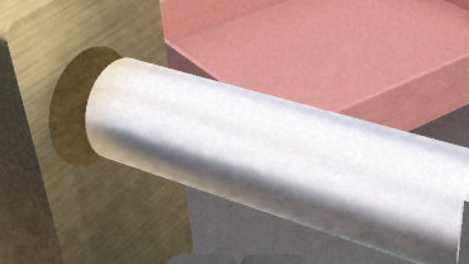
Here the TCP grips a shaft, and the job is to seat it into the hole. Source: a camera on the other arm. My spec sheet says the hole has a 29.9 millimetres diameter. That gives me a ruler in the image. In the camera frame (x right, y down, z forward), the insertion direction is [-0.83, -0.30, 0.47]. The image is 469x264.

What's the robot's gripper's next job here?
It's lined up and straight, so push it straight in.

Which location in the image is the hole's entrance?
[92, 107]

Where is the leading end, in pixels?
[120, 108]

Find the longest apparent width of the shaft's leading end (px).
102 px

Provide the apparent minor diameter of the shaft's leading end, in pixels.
63 px

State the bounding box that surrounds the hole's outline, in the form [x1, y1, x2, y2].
[49, 46, 132, 166]

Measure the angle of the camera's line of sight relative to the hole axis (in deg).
51°

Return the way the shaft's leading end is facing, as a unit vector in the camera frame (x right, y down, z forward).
[-0.83, -0.30, 0.47]

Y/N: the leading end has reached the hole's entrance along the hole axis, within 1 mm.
No

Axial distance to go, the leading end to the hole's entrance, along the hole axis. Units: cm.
0.8 cm

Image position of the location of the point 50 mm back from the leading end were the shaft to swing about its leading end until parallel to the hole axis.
[300, 163]

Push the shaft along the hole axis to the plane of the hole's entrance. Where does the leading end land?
[96, 101]
